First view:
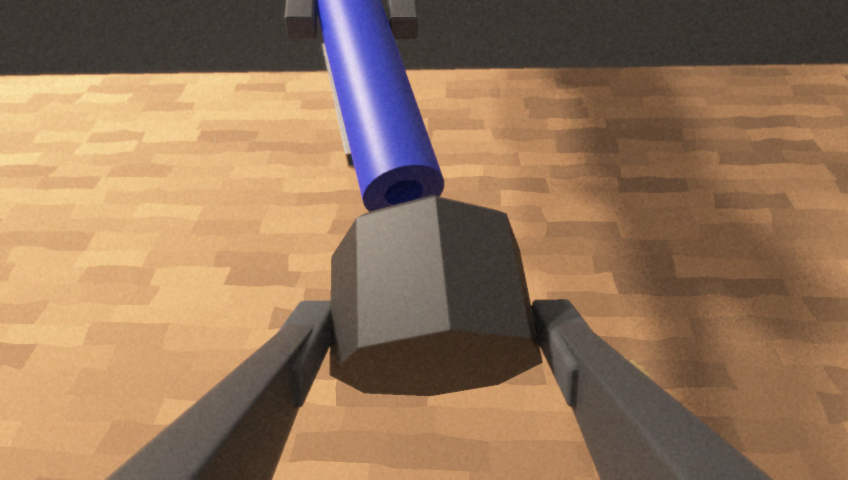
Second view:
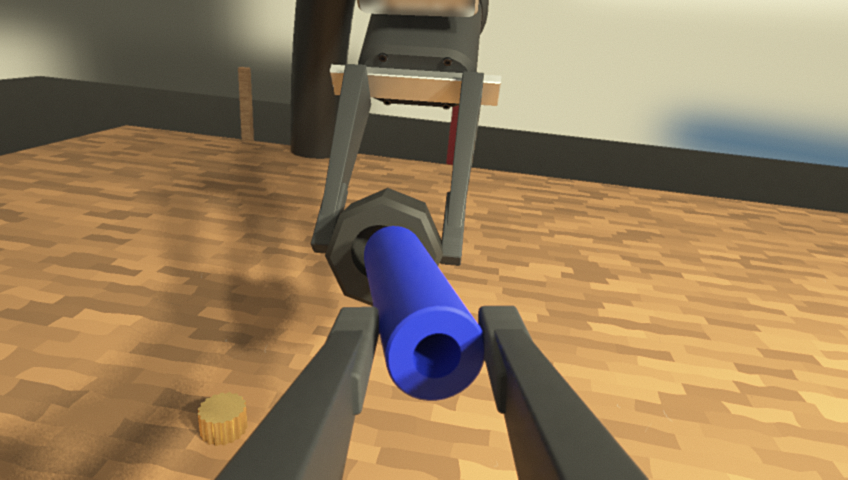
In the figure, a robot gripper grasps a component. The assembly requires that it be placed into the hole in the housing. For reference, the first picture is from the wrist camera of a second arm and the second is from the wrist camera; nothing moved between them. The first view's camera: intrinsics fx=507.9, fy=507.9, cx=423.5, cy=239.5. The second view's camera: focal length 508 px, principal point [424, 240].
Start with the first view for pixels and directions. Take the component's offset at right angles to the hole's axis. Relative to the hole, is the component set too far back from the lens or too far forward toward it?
Too far forward toward the lens, 3 mm.

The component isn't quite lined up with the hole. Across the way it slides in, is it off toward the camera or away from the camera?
toward

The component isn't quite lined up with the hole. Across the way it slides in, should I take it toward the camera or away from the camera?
away

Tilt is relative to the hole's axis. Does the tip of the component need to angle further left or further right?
Further left

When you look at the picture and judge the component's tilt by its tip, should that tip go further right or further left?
The tip should go further left.

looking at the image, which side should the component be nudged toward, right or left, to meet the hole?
right

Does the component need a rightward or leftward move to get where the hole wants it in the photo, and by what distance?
Rightward, 6 mm
